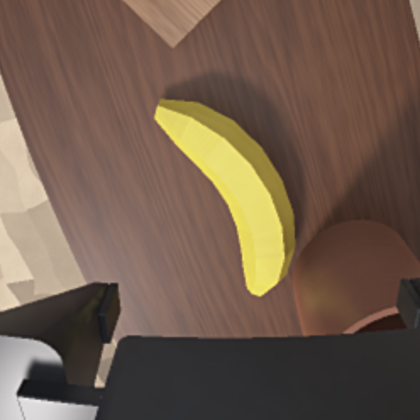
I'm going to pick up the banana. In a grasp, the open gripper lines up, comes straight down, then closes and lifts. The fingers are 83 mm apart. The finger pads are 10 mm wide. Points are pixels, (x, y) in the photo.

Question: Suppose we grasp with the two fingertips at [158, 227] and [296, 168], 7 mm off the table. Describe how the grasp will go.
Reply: It's held firmly, and lifts cleanly.
